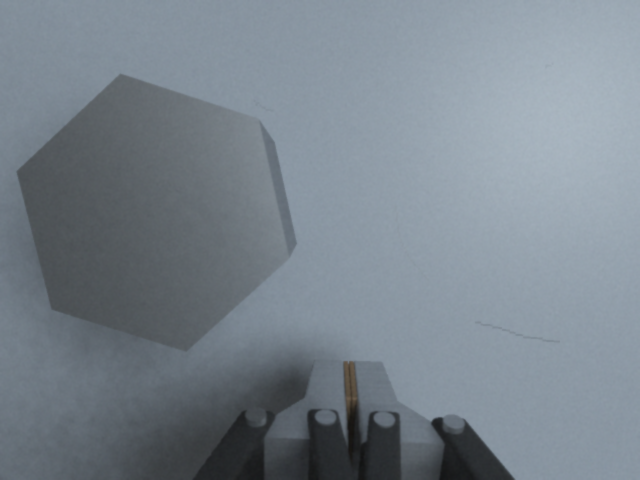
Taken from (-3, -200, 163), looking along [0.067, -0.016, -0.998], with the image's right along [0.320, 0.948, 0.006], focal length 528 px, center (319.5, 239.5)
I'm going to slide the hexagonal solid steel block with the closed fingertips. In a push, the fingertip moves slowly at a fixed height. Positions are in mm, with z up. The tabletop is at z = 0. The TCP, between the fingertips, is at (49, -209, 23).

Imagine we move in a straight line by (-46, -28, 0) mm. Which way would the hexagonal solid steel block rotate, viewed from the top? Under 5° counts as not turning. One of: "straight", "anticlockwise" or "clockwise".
clockwise
